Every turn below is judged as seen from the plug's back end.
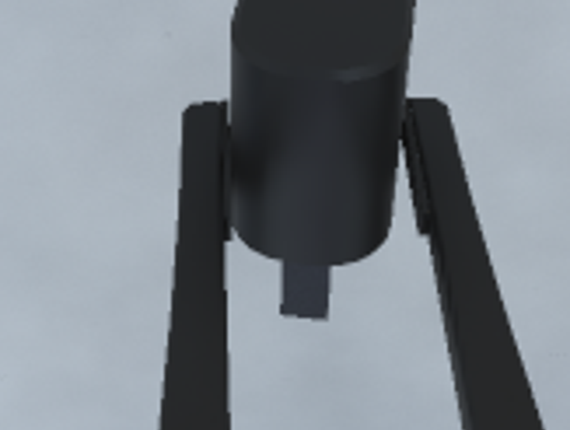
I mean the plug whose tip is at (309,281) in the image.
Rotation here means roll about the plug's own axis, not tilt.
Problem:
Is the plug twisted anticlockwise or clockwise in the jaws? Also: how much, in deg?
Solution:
11 degrees clockwise

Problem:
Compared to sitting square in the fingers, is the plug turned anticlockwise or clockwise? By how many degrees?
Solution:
11 degrees clockwise
